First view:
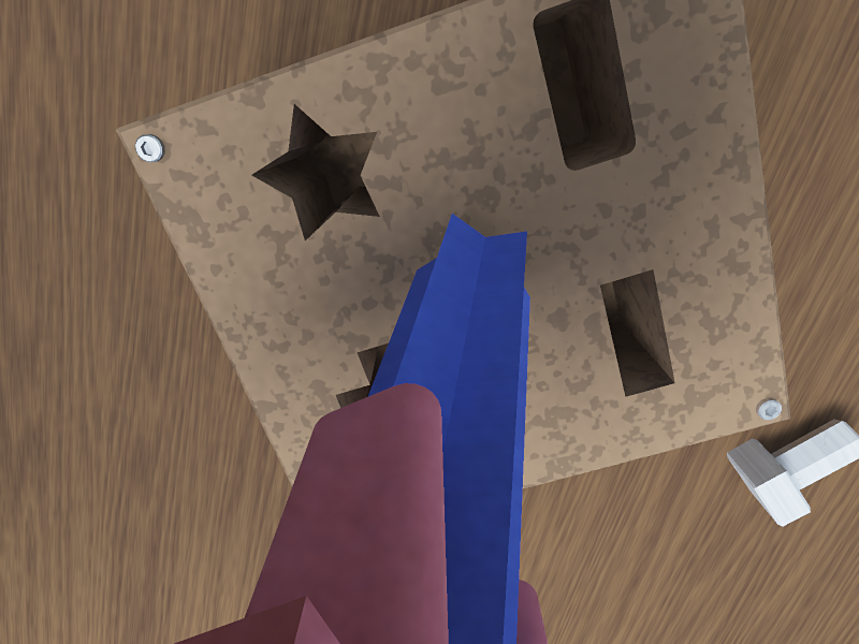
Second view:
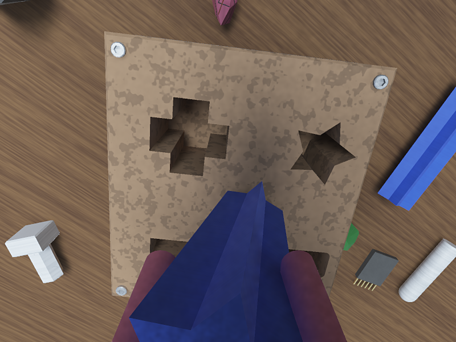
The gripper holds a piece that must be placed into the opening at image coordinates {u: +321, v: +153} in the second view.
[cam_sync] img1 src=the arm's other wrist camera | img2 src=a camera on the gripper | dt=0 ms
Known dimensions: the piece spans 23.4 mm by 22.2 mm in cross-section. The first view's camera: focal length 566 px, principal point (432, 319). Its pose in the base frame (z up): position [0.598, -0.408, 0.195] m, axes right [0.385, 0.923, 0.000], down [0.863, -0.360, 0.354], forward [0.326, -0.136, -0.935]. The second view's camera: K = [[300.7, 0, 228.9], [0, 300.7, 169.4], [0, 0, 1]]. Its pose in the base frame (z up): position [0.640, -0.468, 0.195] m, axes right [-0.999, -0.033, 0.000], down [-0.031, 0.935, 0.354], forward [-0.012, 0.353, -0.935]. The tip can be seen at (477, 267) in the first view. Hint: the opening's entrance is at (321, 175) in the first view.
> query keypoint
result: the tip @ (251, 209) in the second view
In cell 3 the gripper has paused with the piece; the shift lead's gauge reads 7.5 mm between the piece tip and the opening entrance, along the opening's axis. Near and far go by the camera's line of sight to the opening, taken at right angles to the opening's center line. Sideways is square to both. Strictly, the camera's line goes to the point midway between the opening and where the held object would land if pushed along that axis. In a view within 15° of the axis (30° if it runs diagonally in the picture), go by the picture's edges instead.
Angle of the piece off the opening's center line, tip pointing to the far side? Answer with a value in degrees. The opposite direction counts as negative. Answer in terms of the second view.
16
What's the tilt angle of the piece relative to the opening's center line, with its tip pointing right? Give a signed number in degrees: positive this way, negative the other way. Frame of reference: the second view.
1
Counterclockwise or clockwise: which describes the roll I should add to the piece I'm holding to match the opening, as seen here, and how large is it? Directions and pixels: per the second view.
Clockwise, 7°.
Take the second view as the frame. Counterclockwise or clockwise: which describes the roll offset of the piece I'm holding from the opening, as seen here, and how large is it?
Counterclockwise, 7°.
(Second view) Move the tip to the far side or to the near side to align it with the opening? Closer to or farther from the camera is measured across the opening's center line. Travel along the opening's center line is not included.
near side
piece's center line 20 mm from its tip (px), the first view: (466, 323)
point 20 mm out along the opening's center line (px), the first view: (299, 189)
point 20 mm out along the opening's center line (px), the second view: (338, 171)
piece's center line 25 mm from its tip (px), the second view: (246, 228)
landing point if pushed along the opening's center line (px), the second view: (250, 200)
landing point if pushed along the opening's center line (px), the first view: (474, 257)
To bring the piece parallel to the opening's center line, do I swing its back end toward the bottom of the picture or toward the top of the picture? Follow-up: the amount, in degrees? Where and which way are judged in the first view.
13° up
